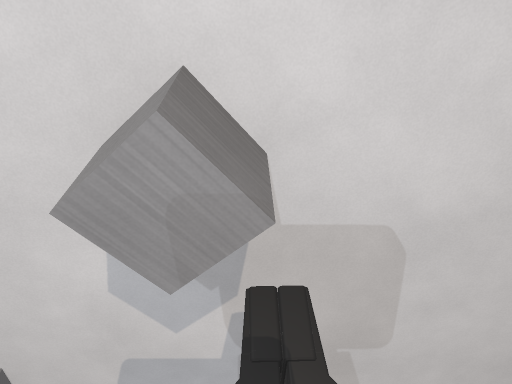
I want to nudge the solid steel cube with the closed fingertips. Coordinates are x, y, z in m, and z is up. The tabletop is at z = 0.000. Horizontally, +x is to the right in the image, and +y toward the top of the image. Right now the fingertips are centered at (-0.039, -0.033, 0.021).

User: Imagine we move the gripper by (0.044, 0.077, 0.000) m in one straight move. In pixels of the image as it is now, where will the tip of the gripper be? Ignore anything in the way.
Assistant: (470, 76)

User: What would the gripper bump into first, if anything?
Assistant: Nothing

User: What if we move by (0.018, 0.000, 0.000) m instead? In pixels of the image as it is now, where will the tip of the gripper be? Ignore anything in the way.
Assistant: (325, 299)
